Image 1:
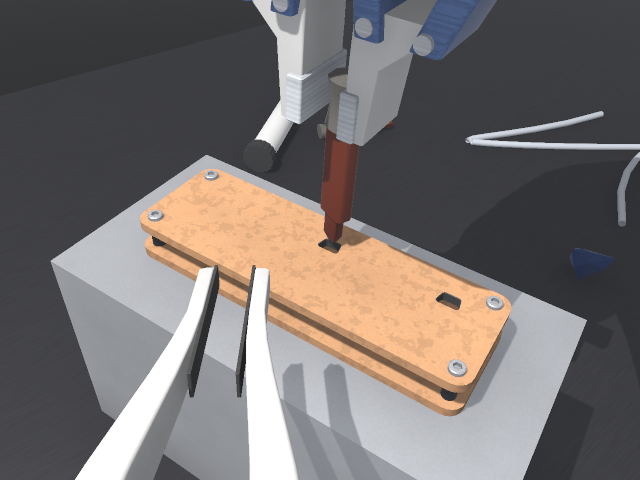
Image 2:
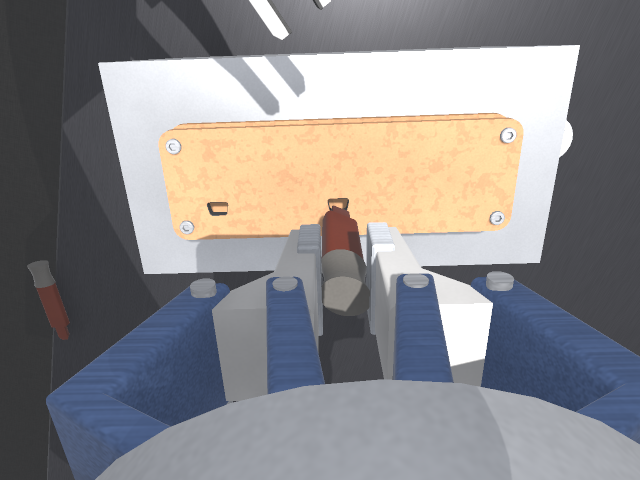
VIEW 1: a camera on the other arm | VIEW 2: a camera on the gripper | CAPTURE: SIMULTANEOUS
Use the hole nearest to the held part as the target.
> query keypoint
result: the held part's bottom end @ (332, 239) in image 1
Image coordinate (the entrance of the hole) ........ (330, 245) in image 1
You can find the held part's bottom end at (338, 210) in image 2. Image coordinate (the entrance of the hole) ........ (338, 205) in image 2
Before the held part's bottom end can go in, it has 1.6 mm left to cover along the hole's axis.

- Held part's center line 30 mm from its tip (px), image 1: (339, 168)
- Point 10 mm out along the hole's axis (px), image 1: (332, 223)
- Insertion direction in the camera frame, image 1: [-0.05, 0.75, 0.66]
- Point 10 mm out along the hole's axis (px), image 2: (339, 214)
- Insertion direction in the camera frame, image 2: [0.00, -0.40, 0.92]
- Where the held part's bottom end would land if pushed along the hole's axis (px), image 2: (338, 209)
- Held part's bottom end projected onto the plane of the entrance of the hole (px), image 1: (332, 242)

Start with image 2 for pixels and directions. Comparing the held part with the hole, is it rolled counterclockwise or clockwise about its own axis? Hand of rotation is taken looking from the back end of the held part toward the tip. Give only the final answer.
Clockwise

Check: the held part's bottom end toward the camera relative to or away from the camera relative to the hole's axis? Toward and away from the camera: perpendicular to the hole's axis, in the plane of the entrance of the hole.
Away

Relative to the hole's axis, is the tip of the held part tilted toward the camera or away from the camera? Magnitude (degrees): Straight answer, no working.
0°
